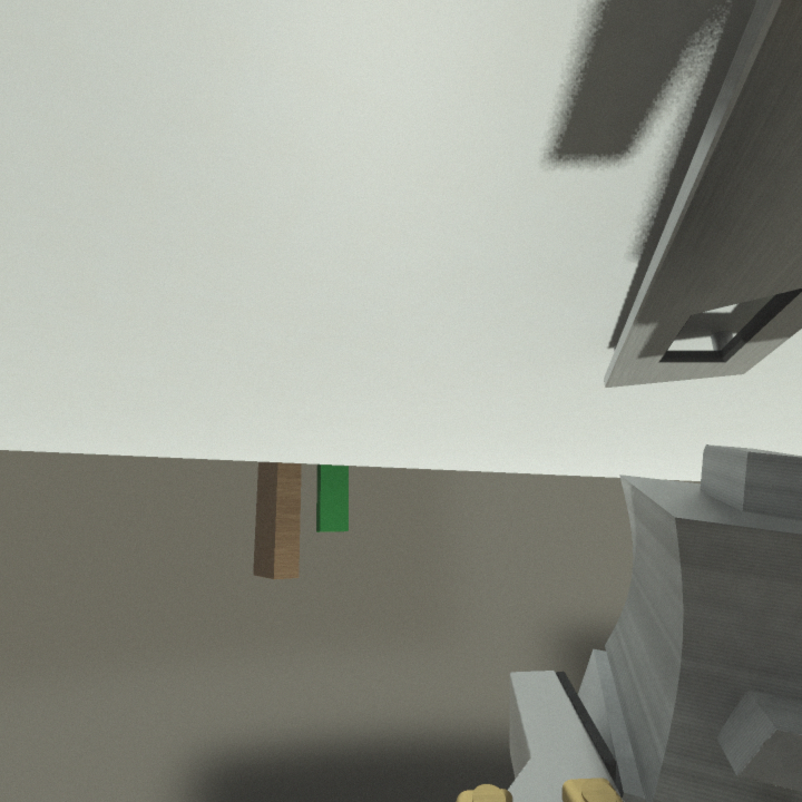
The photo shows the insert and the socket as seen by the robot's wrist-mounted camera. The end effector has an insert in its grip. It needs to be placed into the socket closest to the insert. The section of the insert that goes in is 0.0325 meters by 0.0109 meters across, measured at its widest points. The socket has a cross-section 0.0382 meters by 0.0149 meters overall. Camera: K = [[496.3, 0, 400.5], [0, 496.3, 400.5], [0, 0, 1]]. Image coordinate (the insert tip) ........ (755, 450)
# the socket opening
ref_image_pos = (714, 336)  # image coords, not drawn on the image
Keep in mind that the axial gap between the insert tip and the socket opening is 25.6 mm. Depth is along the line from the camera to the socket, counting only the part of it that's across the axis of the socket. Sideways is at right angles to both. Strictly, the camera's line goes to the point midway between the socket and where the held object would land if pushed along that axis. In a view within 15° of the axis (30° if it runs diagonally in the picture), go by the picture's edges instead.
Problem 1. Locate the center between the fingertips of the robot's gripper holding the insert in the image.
(695, 706)
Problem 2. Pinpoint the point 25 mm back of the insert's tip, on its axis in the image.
(744, 579)
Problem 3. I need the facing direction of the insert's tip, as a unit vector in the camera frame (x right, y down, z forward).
[0.09, -1.00, 0.01]
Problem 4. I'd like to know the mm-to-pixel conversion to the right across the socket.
5.5
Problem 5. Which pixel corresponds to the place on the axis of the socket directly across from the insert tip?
(740, 454)
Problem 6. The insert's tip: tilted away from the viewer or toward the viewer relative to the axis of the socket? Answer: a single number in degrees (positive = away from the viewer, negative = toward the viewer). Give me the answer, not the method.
-8.6
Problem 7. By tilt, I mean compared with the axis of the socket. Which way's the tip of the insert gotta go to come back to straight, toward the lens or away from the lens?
Away
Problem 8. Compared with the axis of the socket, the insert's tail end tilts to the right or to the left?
Left
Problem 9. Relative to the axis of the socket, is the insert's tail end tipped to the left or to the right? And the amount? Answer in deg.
14.3° left
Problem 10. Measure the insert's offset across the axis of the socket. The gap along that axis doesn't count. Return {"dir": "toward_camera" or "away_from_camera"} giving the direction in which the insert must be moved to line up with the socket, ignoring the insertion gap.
{"dir": "away_from_camera"}
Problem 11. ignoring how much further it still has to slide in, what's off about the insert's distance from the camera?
it's too close
